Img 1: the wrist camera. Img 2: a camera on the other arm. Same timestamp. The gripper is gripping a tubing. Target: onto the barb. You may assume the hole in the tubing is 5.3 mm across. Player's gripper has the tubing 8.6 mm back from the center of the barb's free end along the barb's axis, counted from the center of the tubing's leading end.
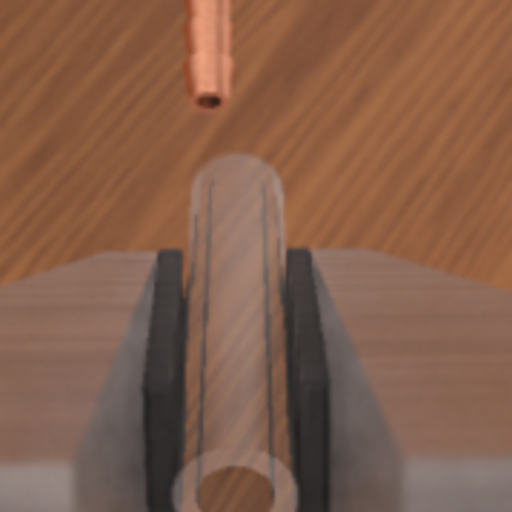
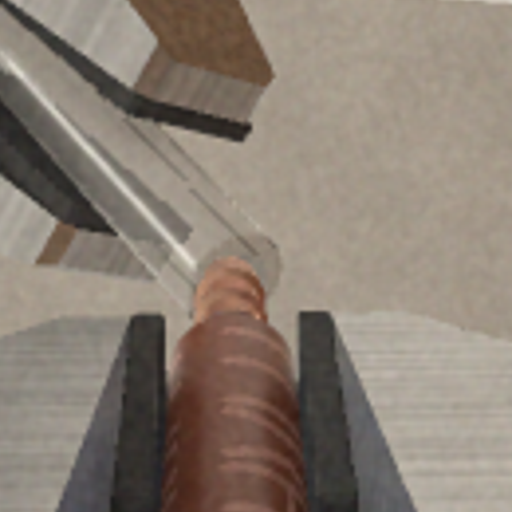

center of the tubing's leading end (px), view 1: (237, 192)
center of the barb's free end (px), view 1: (209, 102)
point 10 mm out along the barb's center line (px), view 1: (209, 197)
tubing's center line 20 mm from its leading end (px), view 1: (236, 309)
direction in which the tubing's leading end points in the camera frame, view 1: [0.01, -0.49, 0.87]
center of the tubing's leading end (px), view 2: (235, 284)
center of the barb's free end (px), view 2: (230, 282)
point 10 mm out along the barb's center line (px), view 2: (229, 238)
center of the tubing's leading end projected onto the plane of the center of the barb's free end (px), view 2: (236, 324)
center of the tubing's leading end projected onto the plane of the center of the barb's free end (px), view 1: (235, 112)
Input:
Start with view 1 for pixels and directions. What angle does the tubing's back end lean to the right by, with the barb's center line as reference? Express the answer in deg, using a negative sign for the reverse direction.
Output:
-1
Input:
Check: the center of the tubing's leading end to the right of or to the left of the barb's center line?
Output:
right
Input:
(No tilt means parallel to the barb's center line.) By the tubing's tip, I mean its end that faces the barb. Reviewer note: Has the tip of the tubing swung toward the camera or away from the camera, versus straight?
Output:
The tip has swung 35° away from the camera.
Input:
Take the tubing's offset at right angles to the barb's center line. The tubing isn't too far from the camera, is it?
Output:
Yes, it is.
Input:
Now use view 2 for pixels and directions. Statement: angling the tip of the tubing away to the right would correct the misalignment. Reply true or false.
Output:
false
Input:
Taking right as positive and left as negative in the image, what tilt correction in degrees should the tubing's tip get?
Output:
-29°
